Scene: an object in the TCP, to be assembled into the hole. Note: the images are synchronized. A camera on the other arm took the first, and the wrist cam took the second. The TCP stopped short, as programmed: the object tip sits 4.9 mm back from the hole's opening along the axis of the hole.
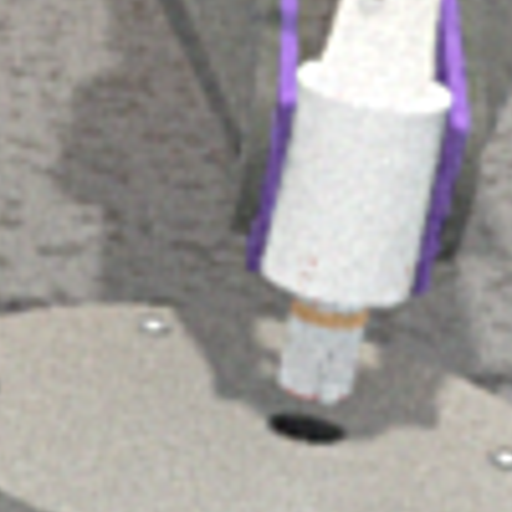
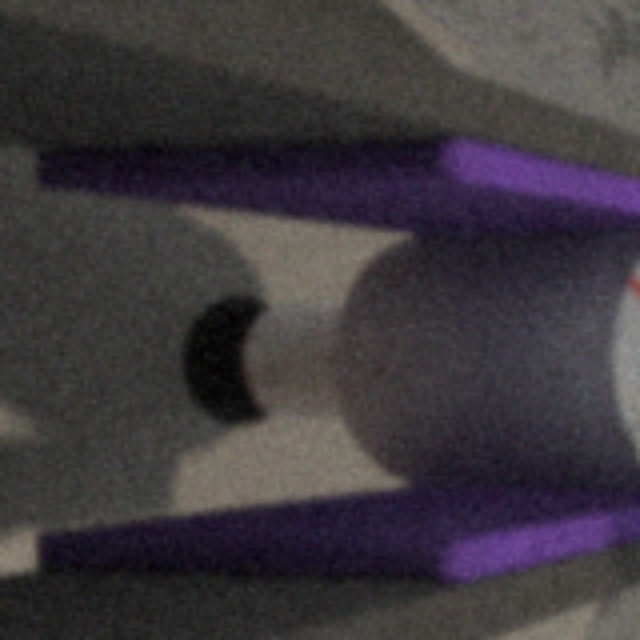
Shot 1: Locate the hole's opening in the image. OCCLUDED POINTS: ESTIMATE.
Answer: [305, 428]
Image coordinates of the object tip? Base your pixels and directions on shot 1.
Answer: [313, 386]
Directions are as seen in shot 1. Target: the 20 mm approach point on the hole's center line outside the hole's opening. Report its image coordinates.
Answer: [339, 253]
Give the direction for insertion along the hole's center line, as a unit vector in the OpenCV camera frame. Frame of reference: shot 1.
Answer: [-0.14, 0.90, 0.40]
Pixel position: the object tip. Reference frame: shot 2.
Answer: [290, 360]
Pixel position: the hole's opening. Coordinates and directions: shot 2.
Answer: [241, 360]
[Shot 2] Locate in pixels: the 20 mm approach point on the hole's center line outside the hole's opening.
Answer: [459, 360]
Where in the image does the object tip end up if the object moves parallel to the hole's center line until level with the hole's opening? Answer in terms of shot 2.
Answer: [240, 361]
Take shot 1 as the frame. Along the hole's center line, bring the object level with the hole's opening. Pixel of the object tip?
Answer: [305, 428]
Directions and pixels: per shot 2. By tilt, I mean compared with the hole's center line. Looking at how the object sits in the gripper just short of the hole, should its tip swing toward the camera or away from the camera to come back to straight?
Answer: Its tip should swing 2° away from the camera.
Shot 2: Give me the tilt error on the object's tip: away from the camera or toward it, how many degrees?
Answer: Toward the camera, 2°
